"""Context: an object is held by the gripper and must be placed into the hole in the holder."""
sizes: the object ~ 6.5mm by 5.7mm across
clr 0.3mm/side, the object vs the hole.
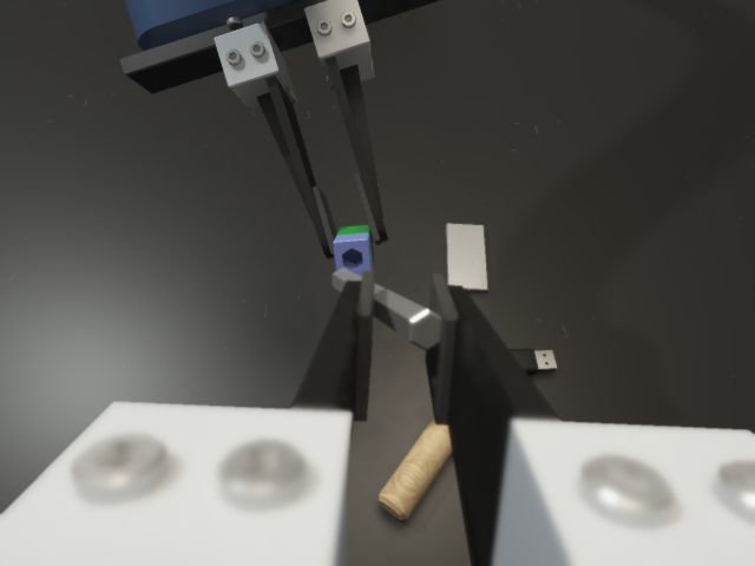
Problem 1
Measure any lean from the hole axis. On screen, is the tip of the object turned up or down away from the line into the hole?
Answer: down
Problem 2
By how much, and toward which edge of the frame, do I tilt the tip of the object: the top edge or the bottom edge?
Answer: 9° toward the top edge
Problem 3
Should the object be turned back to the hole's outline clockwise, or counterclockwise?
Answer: counterclockwise
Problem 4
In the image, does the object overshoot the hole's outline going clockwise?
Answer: Yes.
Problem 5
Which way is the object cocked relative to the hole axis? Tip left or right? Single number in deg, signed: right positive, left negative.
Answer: -17
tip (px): (342, 279)
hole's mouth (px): (352, 259)
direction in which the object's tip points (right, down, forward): [-0.27, -0.13, 0.95]
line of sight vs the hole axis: 14°
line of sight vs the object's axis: 14°
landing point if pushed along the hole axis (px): (349, 257)
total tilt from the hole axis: 19°
